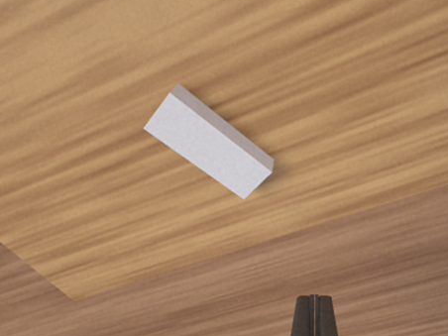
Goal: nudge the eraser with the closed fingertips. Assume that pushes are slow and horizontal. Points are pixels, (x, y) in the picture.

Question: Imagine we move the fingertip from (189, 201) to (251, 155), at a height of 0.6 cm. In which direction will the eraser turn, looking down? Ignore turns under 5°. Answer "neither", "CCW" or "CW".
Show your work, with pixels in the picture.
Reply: In the picture, it goes mostly right.
The center of mass is at (213, 145).
The push's line passes below the center of mass.
Pushing right, below the center of mass, turns it counterclockwise.
Answer: CCW
